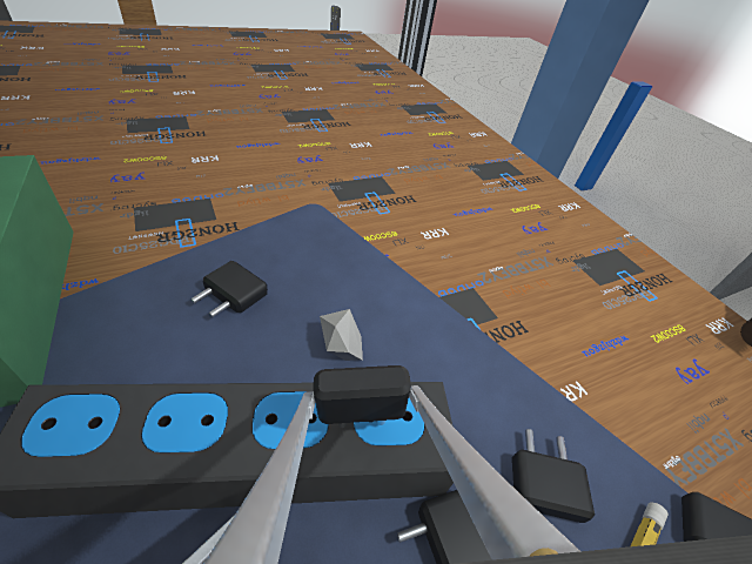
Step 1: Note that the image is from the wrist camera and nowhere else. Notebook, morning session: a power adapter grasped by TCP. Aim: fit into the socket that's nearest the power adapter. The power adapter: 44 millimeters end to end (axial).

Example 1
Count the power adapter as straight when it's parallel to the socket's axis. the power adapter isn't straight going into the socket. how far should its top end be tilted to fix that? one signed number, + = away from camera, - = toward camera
+4°

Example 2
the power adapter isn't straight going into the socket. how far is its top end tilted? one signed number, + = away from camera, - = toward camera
-4°

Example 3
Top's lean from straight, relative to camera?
4° toward the camera.

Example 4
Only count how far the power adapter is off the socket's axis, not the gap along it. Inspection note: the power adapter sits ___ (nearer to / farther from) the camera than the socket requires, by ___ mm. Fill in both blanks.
Nearer to, 8.7 mm

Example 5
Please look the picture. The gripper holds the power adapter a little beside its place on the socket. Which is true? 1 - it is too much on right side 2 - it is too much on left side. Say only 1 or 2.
2

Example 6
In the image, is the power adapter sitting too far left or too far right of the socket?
Left

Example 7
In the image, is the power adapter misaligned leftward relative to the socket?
Yes

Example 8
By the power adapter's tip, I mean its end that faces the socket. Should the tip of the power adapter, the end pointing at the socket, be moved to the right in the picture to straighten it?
No

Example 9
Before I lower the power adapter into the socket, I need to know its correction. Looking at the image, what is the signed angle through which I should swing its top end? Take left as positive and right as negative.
-4°
